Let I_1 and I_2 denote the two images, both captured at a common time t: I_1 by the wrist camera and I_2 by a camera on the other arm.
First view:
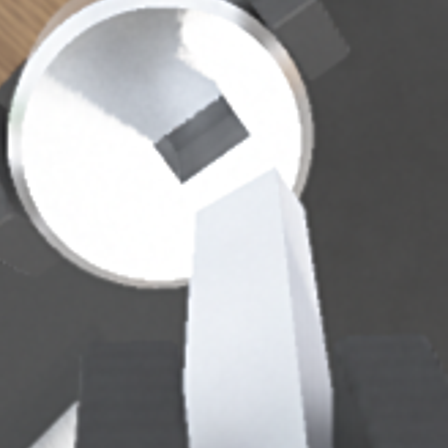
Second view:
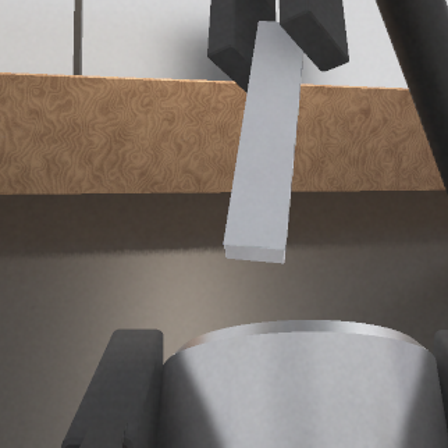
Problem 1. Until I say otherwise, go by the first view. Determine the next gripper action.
Tilt the held rectangular piece's back end 6 deg to the right and 3 deg nearer to the camera, pivoting on its tip. Twist it 4 deg anticlockwise, as seen from its back end. Shift the held rectangular piece 3.7 mm to the left and 3.7 mm nearer to the camera. Then slide it straight in.
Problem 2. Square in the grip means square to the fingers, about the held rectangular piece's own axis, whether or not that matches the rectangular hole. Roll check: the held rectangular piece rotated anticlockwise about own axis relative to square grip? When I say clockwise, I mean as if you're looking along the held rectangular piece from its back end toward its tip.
yes
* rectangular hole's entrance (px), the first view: (202, 141)
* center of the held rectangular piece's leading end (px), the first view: (248, 209)
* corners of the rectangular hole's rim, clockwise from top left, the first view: (152, 146), (223, 95), (252, 136), (181, 186)
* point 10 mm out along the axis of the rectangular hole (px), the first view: (207, 162)
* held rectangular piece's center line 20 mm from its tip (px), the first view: (252, 284)
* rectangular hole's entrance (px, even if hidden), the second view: (267, 360)
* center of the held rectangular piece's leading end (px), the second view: (254, 254)
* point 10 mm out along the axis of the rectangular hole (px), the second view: (267, 303)
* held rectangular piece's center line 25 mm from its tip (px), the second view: (267, 150)
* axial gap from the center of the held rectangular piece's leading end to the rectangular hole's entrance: 21.3 mm
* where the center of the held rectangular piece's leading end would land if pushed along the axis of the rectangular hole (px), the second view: (254, 367)
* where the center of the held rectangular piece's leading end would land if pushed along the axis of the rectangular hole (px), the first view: (233, 158)
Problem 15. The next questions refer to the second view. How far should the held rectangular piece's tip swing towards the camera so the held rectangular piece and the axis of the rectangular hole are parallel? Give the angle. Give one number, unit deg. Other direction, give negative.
-1
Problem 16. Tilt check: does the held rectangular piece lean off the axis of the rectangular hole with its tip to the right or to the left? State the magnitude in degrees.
6 deg left
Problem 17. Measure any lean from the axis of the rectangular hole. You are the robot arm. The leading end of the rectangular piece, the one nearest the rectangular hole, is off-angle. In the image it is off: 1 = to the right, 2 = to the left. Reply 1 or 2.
2
